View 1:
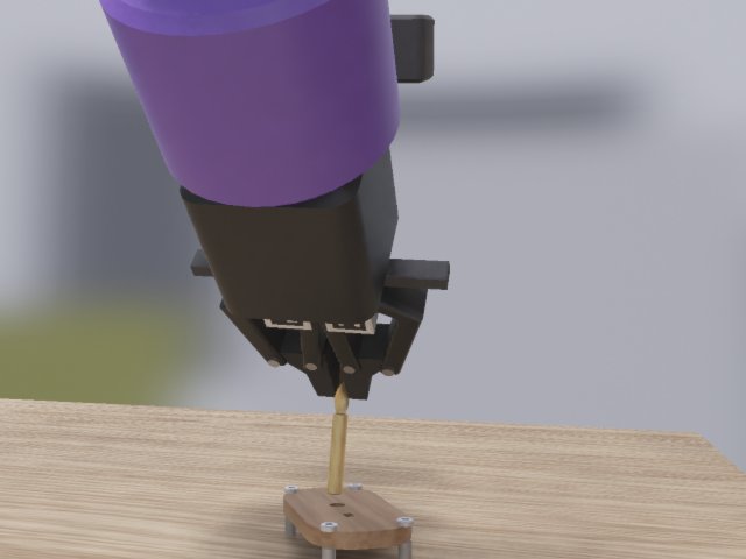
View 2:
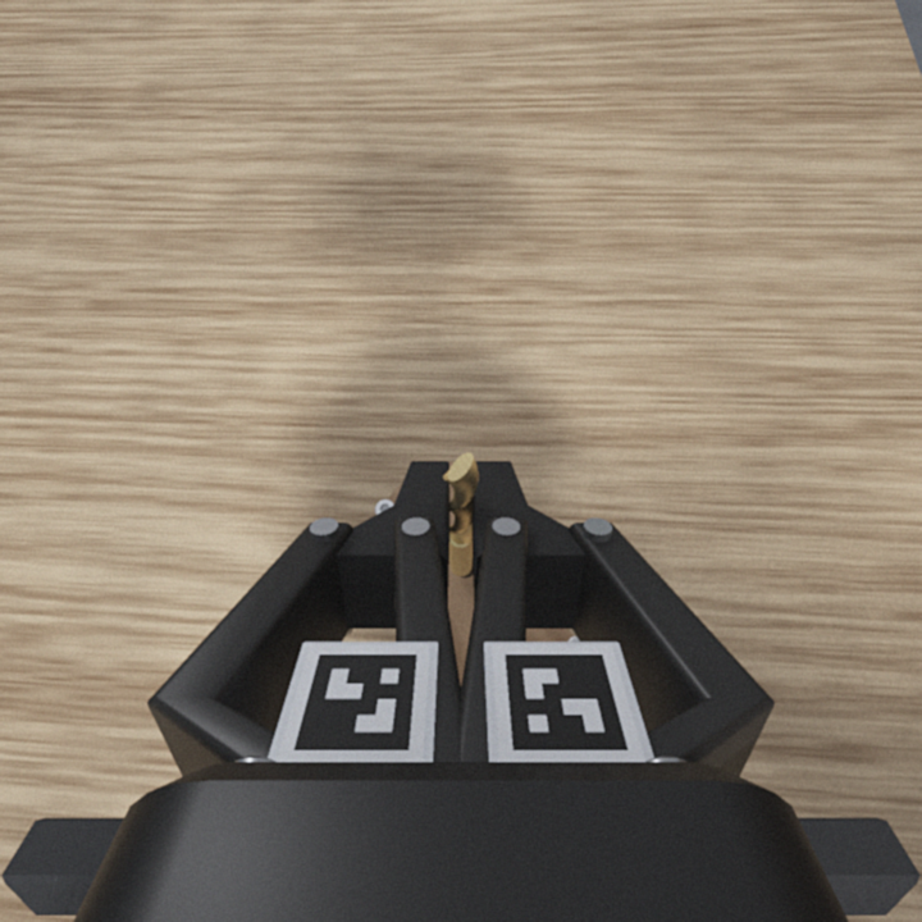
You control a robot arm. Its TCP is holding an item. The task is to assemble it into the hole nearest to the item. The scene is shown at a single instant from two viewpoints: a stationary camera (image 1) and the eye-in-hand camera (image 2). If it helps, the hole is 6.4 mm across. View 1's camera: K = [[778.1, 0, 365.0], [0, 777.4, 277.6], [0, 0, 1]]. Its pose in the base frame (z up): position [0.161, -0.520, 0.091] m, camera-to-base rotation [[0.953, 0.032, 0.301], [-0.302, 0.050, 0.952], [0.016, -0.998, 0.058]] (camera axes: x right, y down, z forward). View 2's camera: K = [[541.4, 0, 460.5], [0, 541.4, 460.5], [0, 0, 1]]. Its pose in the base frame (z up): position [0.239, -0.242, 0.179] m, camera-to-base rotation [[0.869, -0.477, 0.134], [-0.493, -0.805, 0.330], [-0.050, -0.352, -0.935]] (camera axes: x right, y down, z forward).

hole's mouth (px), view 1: [337, 505]
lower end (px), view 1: [334, 493]
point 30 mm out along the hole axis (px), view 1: [338, 429]
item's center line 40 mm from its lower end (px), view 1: [342, 393]
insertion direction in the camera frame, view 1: [-0.02, 1.00, -0.06]
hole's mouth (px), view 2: [465, 567]
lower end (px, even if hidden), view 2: [460, 566]
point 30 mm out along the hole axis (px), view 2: [460, 546]
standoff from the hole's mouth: 4.4 mm
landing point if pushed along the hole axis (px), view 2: [461, 568]
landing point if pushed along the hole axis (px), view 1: [334, 505]
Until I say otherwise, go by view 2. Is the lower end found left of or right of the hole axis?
left
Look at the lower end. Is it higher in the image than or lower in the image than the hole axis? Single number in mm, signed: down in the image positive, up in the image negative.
0.5
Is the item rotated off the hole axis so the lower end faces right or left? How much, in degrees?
left, 3°
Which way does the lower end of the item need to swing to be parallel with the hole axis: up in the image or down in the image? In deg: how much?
up, 4°
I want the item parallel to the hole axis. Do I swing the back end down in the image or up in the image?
down
